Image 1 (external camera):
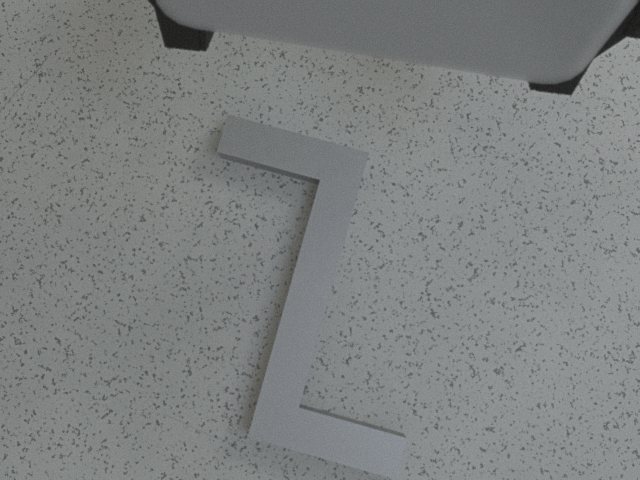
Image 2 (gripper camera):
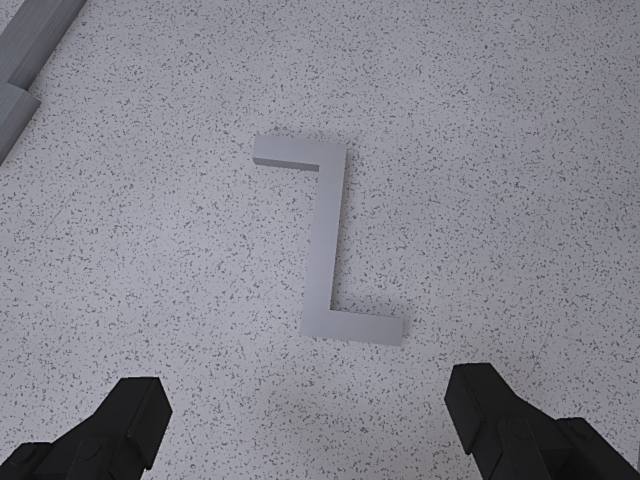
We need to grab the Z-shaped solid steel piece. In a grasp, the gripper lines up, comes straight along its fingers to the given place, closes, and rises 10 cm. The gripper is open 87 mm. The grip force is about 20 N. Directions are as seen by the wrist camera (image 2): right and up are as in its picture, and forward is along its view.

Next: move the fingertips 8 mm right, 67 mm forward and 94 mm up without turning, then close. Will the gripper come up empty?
Yes.

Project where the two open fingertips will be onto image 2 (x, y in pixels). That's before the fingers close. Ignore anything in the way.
(244, 148) and (412, 144)
